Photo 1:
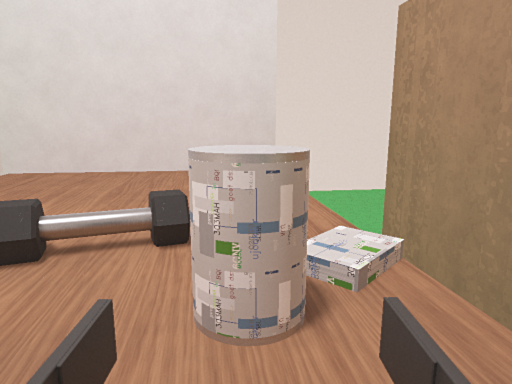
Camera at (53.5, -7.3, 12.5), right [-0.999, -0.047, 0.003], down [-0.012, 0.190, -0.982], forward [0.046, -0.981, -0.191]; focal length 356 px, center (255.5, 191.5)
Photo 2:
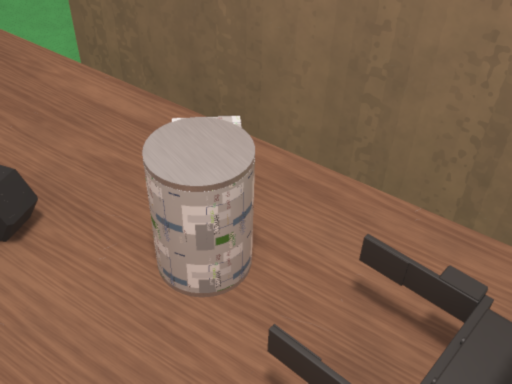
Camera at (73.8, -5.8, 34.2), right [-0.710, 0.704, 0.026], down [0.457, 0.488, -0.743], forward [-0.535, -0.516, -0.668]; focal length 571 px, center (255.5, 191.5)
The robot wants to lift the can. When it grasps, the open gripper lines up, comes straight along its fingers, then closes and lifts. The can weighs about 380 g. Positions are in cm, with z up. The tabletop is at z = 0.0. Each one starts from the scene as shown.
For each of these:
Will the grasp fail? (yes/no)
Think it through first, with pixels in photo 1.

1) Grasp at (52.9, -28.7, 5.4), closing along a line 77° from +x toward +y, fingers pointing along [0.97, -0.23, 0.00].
Open fingertips: (261, 266) and (293, 219)
Their height above the table: 5.4 cm
Way in: clear.
The fingers overlap it by 1.6 cm from their tips.
They meet a corner or a slope.
That's too steep for friction to hold.
Answer: yes

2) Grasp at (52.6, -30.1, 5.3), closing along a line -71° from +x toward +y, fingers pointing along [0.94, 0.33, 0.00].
Open fingertips: (263, 216) and (315, 259)
Their height above the table: 5.3 cm
Way in: clear.
The fingers overlap it by 1.2 cm from their tips.
They meet a corner or a slope.
That's too steep for friction to hold.
Answer: yes
